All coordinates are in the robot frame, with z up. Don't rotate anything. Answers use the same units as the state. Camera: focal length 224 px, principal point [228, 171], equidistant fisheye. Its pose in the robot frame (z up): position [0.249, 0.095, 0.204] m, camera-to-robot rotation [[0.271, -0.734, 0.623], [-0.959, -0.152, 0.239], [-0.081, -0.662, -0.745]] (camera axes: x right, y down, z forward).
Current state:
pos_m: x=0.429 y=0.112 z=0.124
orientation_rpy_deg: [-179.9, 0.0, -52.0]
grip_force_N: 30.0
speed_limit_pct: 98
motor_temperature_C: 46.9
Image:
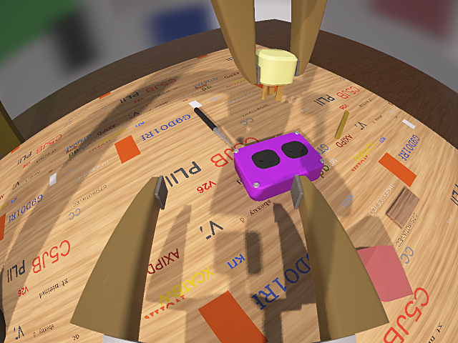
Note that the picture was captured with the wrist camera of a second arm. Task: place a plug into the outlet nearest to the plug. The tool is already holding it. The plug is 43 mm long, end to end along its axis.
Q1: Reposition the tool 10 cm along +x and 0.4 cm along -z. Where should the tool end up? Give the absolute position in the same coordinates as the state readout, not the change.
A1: x=0.529 y=0.112 z=0.120
